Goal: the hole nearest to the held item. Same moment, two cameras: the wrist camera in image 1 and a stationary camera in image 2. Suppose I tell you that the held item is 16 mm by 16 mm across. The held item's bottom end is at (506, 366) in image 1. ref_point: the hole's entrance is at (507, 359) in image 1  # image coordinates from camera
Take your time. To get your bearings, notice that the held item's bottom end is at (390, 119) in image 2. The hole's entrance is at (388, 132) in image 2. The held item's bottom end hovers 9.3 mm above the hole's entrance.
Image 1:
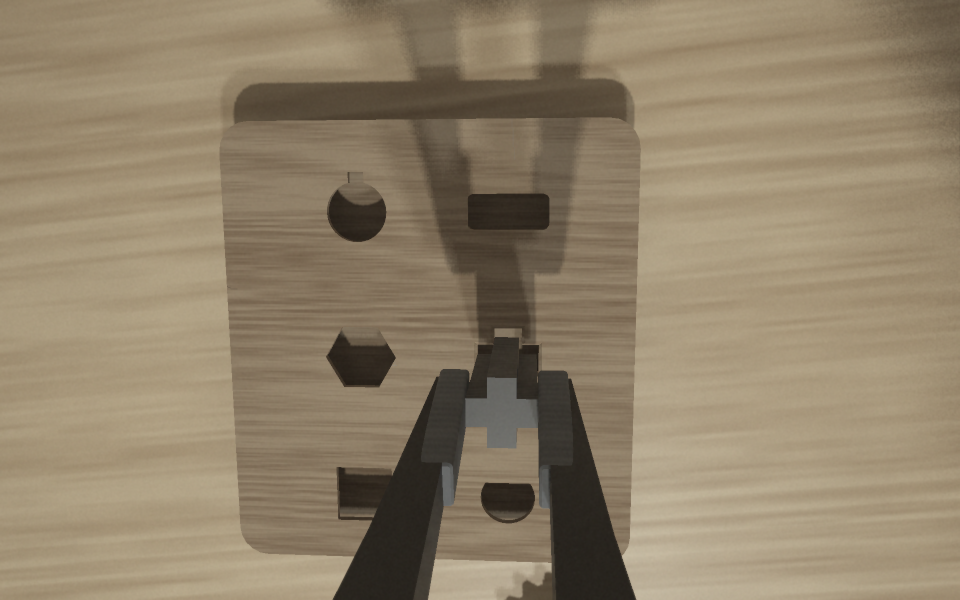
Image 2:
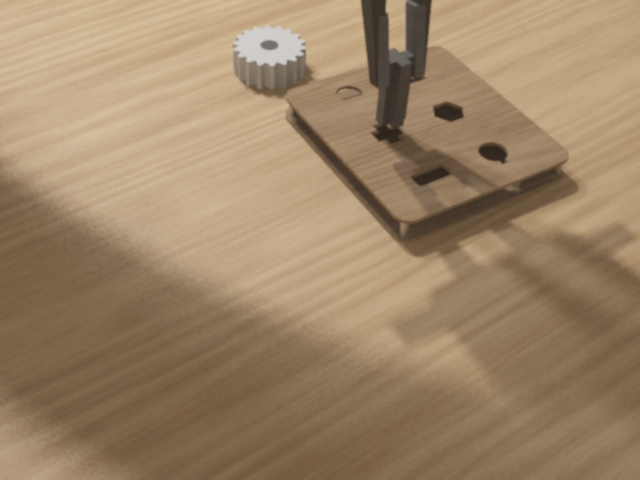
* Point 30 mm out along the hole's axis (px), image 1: (504, 388)
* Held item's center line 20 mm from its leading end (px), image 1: (504, 386)
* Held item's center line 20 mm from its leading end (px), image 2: (394, 89)
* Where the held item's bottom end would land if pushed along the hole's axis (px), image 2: (388, 132)
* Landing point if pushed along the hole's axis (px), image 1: (507, 357)

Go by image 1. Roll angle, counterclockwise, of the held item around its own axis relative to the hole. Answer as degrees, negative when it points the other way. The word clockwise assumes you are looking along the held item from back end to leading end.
0
